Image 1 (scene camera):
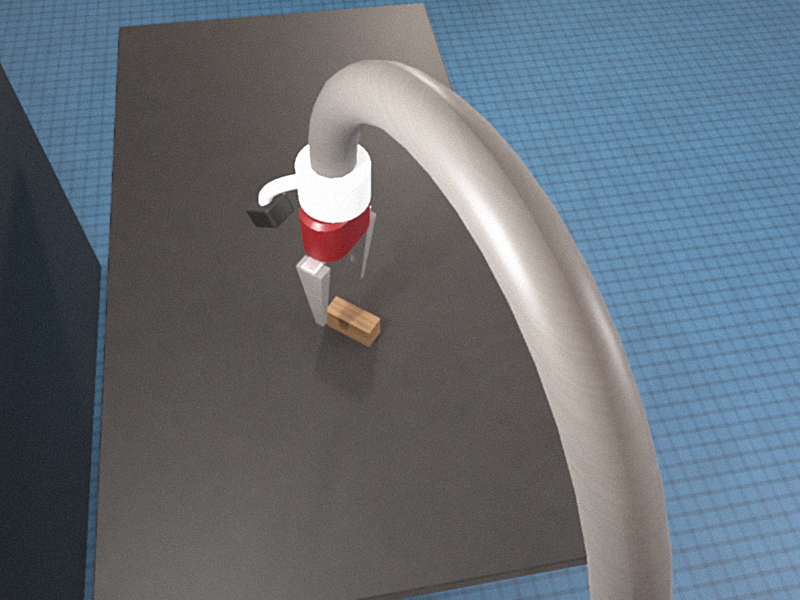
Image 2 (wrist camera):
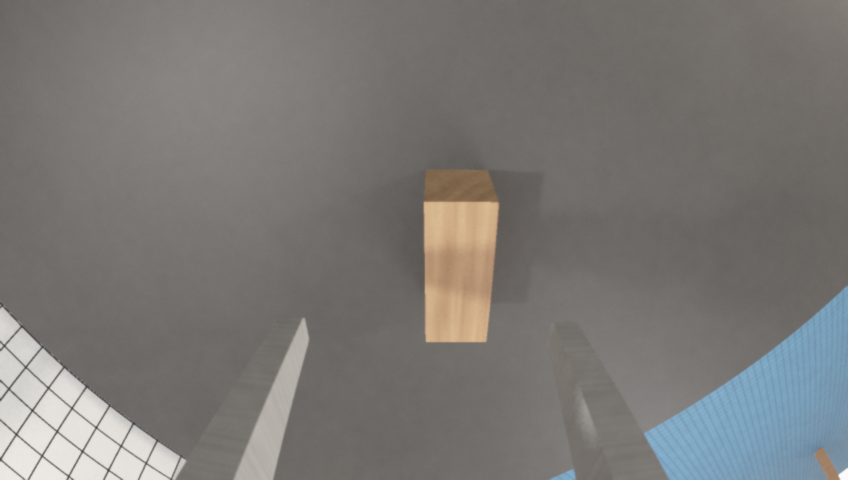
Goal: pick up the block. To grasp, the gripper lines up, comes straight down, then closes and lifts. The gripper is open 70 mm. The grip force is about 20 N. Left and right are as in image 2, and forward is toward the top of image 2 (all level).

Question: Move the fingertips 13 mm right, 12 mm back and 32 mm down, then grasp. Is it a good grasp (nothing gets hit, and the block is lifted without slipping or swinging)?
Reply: No

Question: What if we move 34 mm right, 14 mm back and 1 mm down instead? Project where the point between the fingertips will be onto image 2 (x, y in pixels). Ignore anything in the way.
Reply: (536, 362)

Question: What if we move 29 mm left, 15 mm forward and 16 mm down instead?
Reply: (332, 256)
